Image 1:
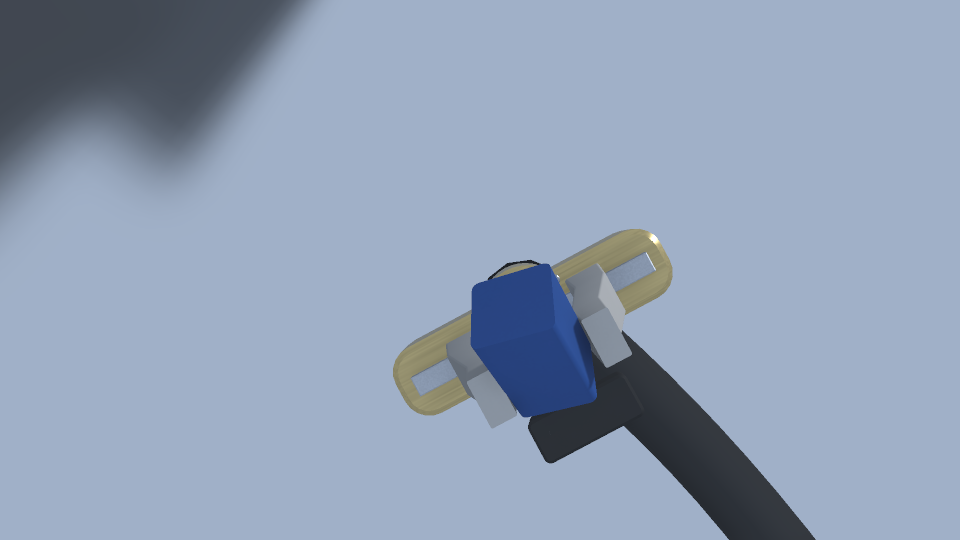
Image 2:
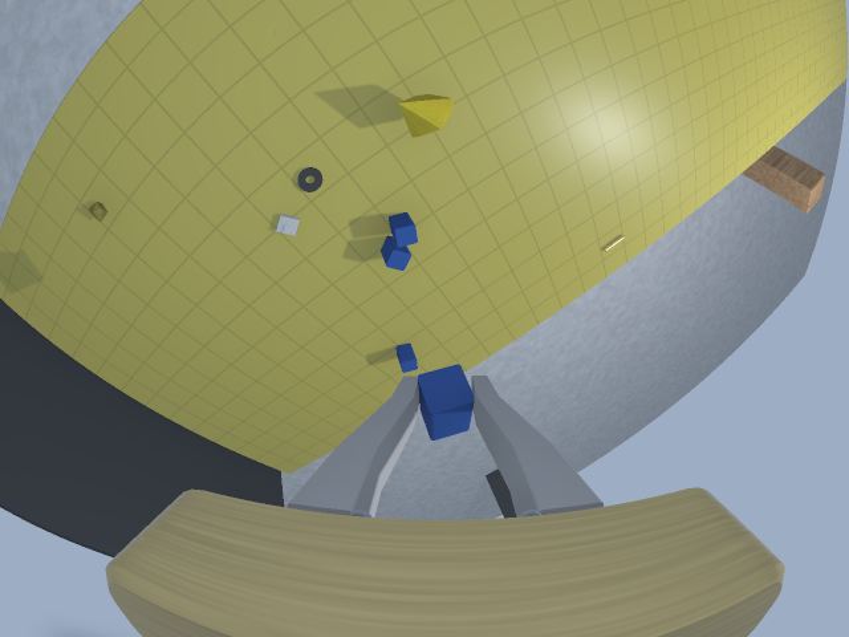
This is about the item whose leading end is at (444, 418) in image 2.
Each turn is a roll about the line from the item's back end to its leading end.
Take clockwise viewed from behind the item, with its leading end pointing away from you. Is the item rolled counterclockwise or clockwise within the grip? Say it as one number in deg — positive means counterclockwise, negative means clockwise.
18
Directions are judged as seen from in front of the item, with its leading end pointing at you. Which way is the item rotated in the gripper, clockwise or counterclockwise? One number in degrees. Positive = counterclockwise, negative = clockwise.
-18
